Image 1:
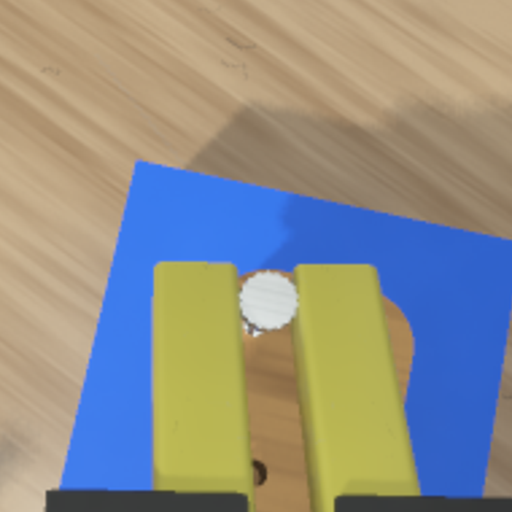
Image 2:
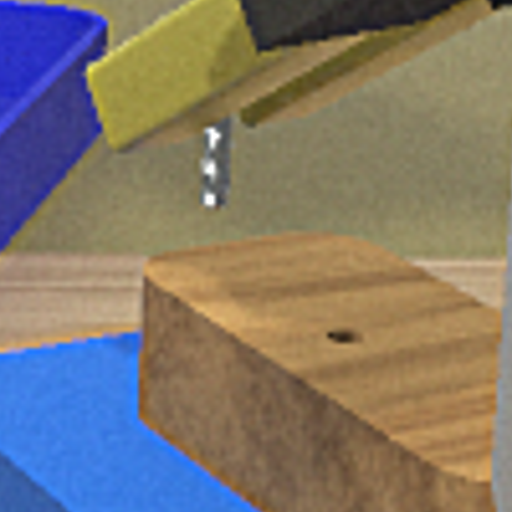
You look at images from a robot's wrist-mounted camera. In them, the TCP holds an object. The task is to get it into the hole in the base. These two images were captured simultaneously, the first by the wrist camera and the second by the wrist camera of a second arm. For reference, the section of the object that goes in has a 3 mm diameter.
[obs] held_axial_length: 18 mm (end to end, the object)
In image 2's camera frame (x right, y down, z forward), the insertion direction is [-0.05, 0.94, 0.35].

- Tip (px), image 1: x=254, y=325
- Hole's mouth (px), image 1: x=253, y=473
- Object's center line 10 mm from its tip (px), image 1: x=262, y=311
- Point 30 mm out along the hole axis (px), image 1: x=279, y=458
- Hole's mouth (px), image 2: x=345, y=336
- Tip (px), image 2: x=214, y=204
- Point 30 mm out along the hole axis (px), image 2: x=368, y=37
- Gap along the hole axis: 8.4 mm
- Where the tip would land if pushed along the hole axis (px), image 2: x=210, y=281
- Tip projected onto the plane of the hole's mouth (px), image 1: x=248, y=335

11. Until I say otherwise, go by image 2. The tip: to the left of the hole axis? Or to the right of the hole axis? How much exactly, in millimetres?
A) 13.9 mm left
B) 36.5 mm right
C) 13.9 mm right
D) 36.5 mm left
A

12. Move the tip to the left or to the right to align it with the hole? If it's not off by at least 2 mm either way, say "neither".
Right

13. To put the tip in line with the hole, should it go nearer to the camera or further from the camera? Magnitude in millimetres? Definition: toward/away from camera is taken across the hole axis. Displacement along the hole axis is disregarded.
13.1 mm nearer

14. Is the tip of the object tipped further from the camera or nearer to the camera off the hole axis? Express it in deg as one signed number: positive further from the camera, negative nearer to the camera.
0

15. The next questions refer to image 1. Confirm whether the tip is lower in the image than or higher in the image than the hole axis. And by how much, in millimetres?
19.1 mm higher

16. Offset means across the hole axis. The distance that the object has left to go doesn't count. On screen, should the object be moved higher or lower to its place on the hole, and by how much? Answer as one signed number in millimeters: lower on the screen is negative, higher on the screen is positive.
-19.1 mm

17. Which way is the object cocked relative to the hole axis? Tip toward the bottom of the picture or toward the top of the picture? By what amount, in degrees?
0°
